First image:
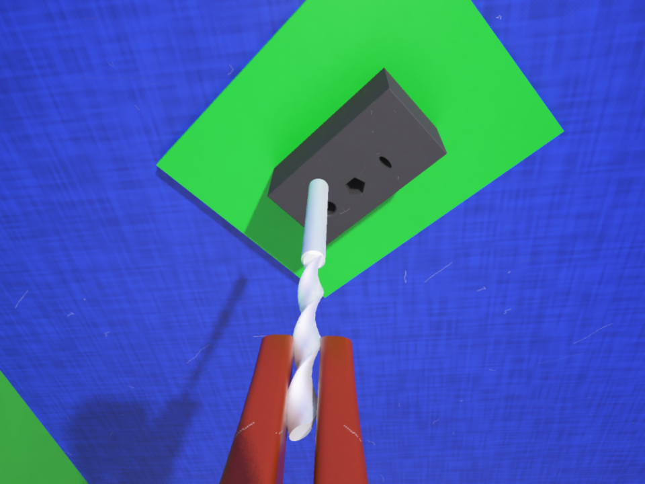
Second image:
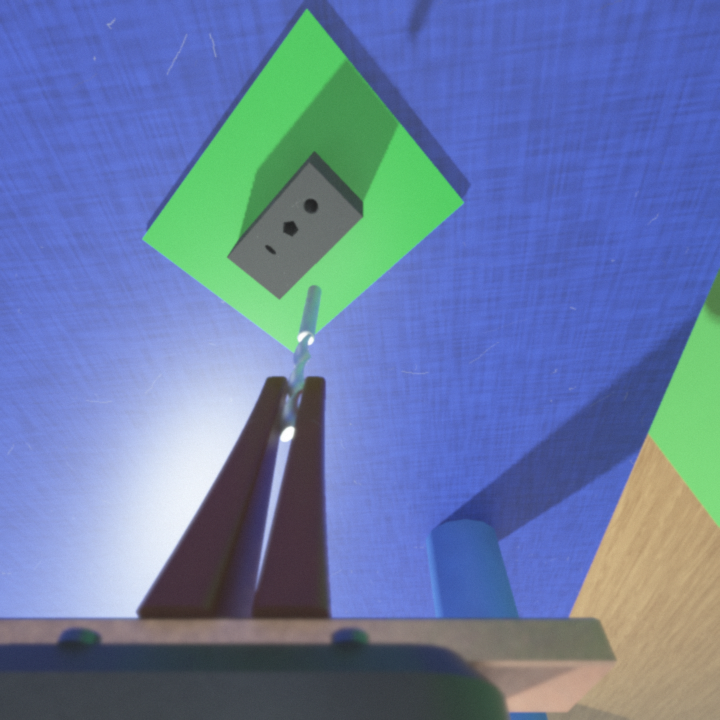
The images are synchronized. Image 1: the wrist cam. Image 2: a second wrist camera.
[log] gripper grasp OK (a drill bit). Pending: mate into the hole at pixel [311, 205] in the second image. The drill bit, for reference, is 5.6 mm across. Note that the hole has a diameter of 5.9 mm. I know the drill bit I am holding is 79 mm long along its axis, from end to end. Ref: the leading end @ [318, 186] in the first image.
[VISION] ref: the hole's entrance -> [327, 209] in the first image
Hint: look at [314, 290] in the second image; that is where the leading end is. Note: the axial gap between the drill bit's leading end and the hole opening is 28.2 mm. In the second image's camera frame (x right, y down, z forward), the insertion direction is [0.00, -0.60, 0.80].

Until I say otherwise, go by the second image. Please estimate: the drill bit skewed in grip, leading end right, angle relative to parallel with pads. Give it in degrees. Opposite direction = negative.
0

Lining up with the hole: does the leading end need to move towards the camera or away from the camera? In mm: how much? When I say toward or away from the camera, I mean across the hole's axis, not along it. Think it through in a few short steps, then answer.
The second image: leading end at [314, 290], hole at [311, 205]
The first image: leading end at [318, 186], hole at [327, 209]
Let g be the gap along the axis, d the offset away from the second image's camera, and s the offset to the right in the second image
s ≈ 9.6 mm
In the second image it looks 30.0 mm out along the axis: 0.3 g + 0.95 d - 0.08 s = 30.0
In the first image it looks -6.4 mm out along the axis: 0.53 g - 0.82 d - 0.23 s = -6.4
Solving: g = 28.3 mm, d = 23.4 mm
Answer: towards, 23.4 mm

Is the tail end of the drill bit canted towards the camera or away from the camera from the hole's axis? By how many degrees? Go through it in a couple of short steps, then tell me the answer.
If it were straight, the drill bit would be seen about 28° from end-on
It's seen about 28° from end-on
Its tail end leans 28 - 28 = 0°
Answer: 0°
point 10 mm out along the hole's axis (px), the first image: [327, 224]
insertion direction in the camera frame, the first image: [0.03, -0.59, 0.81]
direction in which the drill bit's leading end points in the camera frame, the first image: [0.03, -0.59, 0.81]
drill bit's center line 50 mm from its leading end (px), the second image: [300, 365]
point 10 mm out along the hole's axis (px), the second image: [308, 213]
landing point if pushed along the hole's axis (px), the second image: [320, 262]
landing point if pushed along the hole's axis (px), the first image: [321, 145]

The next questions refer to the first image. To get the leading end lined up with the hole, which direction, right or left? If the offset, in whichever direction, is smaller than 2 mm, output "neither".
right

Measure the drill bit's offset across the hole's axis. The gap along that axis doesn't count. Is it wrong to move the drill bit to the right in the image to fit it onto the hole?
No
